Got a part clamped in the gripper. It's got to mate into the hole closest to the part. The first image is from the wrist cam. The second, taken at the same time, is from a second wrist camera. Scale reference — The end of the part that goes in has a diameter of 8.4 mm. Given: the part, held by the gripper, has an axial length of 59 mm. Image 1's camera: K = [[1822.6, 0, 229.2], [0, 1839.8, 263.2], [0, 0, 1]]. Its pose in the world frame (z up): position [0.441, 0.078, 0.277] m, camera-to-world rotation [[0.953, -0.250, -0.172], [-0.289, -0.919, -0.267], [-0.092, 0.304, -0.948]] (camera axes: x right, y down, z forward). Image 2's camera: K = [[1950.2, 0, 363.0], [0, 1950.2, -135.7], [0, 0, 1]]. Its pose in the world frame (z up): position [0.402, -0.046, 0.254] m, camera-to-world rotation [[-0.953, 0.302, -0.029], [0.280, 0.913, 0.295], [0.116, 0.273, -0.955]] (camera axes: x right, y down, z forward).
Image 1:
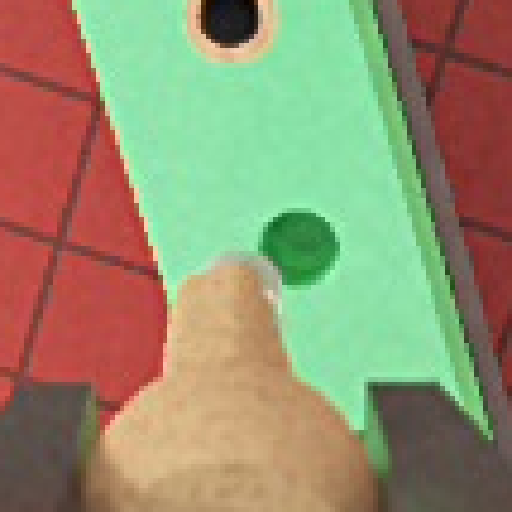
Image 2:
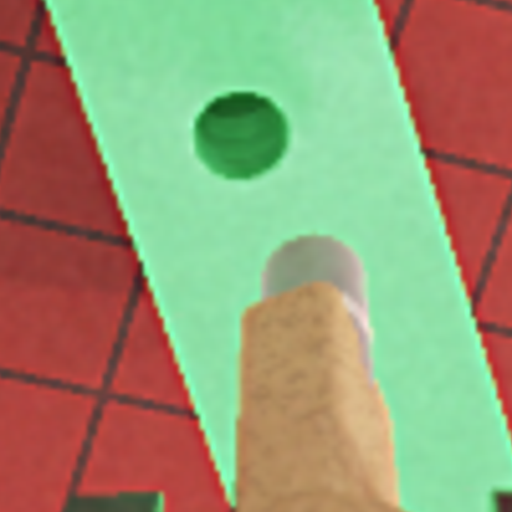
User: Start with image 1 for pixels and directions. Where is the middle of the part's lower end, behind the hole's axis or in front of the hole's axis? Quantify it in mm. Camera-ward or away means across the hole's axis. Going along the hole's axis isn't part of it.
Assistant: In front, 1.9 mm

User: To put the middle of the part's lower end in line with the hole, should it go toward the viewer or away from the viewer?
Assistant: Away

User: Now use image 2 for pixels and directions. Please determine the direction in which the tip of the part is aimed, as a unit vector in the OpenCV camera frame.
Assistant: [-0.04, -0.28, 0.96]

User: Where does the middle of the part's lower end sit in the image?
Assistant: x=313, y=279

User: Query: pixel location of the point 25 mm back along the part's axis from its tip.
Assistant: x=319, y=455

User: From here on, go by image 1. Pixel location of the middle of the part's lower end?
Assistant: x=238, y=289

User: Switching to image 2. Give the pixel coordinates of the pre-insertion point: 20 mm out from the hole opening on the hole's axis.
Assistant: x=254, y=237

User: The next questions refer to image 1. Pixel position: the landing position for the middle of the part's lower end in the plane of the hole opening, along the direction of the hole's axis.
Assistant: x=256, y=222

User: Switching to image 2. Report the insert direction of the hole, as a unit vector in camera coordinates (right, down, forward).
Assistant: [-0.12, -0.27, 0.95]

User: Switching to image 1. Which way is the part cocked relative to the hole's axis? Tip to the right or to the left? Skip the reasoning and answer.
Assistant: Left

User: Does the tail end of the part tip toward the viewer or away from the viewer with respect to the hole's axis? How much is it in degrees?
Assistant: Toward, 1°

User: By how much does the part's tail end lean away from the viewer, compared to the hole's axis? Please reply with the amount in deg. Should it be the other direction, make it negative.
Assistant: -1

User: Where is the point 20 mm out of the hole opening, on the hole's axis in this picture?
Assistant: x=287, y=312

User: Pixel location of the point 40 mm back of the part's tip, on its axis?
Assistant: x=232, y=461

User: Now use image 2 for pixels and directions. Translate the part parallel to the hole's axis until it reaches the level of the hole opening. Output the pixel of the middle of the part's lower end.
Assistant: x=291, y=164

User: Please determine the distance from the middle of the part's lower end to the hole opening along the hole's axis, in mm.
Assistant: 22.0 mm

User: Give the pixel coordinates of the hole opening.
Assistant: x=240, y=137

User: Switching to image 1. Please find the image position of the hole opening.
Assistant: x=299, y=249
